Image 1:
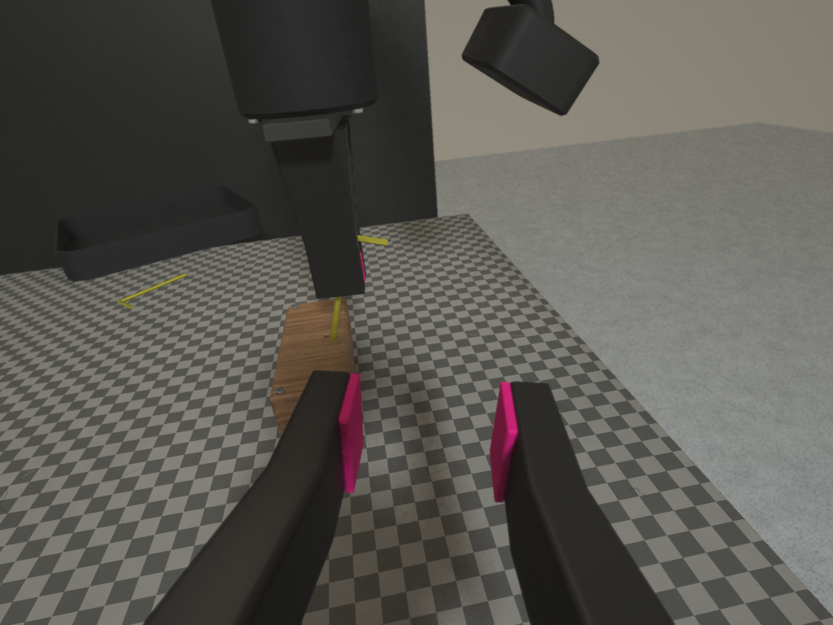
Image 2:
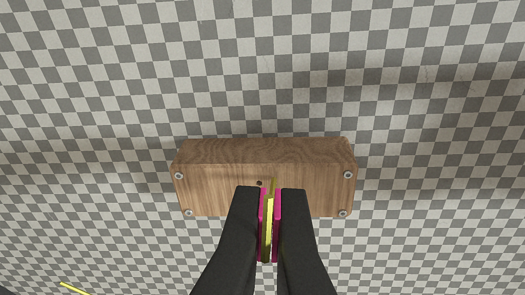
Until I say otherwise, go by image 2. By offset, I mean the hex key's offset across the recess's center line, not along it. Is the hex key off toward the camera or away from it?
toward

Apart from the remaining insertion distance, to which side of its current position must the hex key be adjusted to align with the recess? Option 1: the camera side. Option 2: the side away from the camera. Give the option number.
2

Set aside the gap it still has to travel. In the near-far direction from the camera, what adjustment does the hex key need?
Move it farther from the camera.

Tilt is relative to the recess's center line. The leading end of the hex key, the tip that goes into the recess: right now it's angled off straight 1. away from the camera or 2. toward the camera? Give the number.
1

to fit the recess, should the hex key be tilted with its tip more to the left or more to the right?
left

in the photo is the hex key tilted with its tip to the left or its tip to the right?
right

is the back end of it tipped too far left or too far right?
left

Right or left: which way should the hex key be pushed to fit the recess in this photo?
It should be pushed to the left.

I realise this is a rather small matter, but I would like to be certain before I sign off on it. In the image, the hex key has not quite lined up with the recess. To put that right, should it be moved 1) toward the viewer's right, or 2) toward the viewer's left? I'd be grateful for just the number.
2

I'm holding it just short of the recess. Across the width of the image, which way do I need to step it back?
To the left.
